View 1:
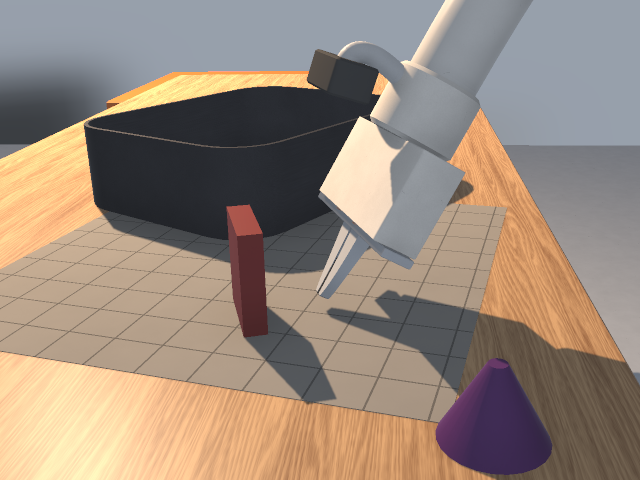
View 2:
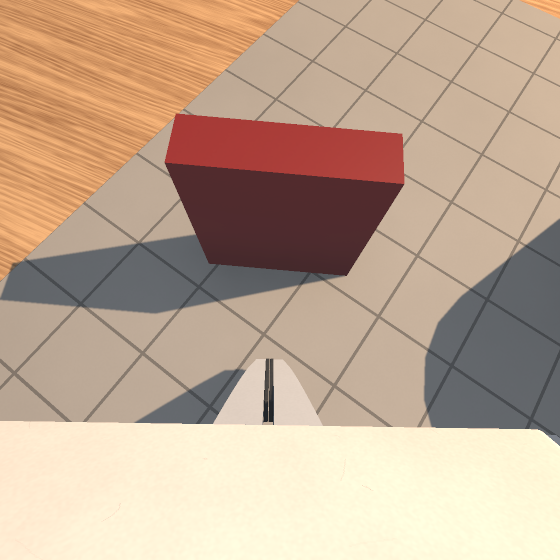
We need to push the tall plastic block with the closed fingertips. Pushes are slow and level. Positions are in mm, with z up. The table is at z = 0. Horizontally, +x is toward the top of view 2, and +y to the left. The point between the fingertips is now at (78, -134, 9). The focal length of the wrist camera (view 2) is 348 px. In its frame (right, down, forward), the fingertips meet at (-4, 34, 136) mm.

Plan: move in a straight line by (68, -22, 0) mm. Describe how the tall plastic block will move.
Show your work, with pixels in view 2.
The push goes from (269, 367) to (320, 213).
In view 2, it goes mostly up.
The center of mass is at (282, 214). Projected to the push's height, it's at (279, 245).
The push's line passes right of the center of mass.
Pushing up, right of the center of mass, turns it counterclockwise.
Answer: It slides, and turns counterclockwise by about 35° (seen from above).
